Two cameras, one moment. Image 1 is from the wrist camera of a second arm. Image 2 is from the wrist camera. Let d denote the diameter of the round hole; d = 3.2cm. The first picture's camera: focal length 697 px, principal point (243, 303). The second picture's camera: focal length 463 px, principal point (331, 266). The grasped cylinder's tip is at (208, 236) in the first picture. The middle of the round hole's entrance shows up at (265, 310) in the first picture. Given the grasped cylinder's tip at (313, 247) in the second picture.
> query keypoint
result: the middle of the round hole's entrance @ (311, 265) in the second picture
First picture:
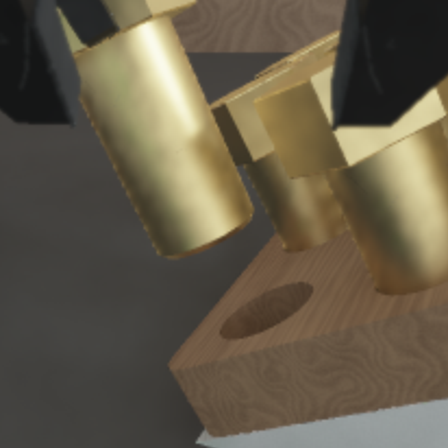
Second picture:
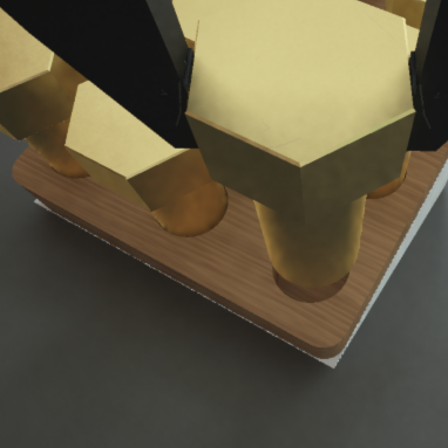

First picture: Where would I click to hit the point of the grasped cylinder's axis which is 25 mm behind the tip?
(170, 157)

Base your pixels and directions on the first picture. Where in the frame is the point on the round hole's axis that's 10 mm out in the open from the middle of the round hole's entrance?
(251, 282)

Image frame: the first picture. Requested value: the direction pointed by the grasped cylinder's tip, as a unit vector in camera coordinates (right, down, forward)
[0.41, 0.86, 0.32]

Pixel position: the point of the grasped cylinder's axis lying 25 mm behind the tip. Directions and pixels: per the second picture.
(311, 210)

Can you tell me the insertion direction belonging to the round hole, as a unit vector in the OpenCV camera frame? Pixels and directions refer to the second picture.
[0.01, 0.36, 0.93]

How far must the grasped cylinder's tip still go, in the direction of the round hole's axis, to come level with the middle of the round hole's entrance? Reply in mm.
29.0 mm

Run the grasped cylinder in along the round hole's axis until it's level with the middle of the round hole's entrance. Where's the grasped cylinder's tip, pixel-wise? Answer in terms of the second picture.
(316, 276)

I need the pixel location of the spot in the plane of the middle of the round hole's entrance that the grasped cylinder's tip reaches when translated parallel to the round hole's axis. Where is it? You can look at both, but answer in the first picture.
(252, 319)

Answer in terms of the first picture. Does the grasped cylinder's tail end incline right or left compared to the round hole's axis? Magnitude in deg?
3 degrees right

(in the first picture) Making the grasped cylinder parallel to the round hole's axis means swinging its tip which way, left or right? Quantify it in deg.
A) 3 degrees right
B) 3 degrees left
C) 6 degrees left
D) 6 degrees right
A

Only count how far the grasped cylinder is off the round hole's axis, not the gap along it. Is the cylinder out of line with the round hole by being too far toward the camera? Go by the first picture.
Yes

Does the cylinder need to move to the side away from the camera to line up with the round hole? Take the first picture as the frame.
Yes

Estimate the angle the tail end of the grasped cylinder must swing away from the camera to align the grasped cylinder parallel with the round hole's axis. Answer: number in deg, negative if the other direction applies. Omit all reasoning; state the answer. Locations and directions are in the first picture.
1
